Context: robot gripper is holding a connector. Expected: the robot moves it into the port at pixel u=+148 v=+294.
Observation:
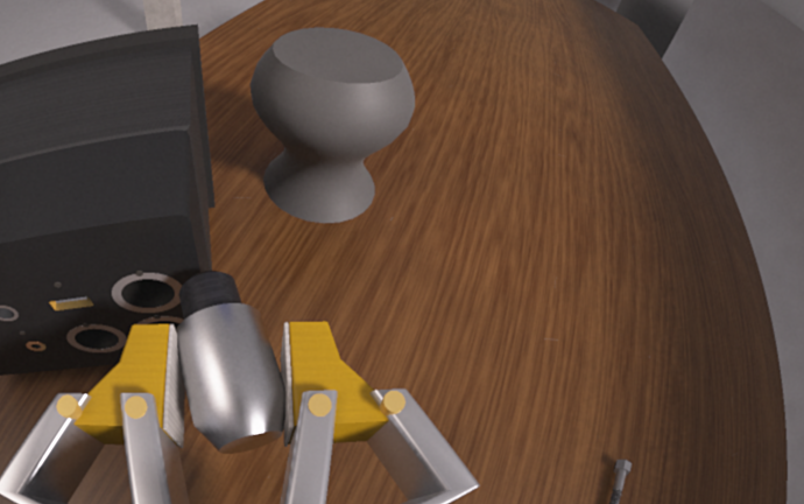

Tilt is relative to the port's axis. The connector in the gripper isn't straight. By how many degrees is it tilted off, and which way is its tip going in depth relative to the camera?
2°, tip away from the camera
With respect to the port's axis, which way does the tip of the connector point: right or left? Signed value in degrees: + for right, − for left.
-9
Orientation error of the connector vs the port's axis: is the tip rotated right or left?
Left
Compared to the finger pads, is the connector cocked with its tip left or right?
Left
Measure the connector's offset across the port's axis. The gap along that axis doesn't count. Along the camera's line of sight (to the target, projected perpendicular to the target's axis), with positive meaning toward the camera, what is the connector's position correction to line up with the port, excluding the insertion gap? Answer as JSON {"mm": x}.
{"mm": -10}
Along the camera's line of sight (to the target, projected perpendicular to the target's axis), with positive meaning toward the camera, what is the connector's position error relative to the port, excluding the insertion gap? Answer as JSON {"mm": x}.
{"mm": 10}
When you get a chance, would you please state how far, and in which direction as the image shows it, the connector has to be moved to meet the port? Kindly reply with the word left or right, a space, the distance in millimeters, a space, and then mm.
left 15 mm
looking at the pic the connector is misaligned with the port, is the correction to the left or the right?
to the left
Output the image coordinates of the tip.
x=205, y=283
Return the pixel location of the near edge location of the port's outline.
x=146, y=278
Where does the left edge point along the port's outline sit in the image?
x=121, y=295
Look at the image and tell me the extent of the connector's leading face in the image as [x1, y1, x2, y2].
[185, 270, 225, 294]
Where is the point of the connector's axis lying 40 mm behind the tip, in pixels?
x=247, y=431
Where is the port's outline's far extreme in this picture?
x=149, y=308
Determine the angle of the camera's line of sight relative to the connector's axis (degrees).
55°
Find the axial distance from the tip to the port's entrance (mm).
3 mm
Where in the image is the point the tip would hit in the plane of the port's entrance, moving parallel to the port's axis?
x=204, y=272
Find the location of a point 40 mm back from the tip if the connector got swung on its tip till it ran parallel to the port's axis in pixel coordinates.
x=217, y=437
